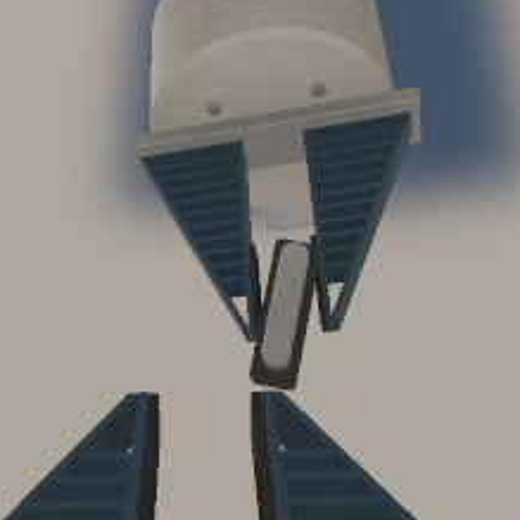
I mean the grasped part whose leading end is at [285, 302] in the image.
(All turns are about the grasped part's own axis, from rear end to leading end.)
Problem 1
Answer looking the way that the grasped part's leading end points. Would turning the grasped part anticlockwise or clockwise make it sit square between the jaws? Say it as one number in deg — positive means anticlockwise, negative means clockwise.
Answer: -18
